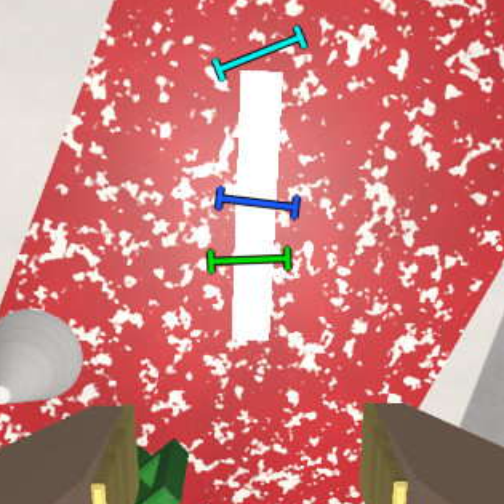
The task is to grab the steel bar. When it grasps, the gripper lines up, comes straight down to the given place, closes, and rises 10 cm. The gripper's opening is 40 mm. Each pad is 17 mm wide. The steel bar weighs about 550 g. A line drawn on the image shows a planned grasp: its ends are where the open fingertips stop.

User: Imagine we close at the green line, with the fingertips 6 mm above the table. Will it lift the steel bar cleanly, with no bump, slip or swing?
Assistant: Yes
